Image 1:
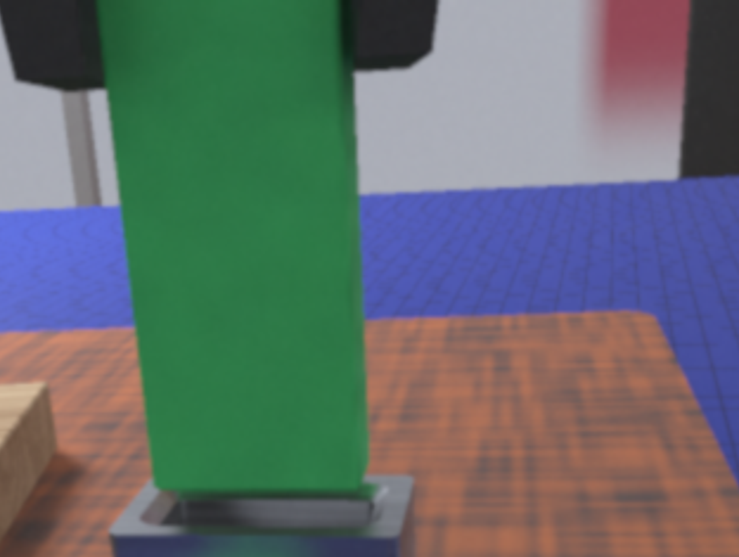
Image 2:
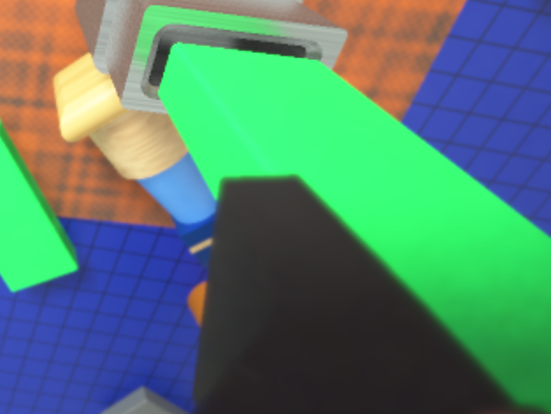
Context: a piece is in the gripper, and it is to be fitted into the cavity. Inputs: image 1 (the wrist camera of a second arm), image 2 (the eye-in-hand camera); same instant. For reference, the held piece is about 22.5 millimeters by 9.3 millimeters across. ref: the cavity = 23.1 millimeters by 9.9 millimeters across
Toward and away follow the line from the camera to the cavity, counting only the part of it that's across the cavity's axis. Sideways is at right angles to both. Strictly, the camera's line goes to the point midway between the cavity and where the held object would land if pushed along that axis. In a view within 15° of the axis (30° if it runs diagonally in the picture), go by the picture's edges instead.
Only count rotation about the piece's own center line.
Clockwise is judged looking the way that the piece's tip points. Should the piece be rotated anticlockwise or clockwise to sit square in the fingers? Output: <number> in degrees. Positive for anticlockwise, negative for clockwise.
+10.2

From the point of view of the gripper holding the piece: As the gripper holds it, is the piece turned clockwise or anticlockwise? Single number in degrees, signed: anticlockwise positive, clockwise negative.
-10.2

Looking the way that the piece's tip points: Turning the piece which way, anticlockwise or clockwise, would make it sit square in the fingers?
Anticlockwise
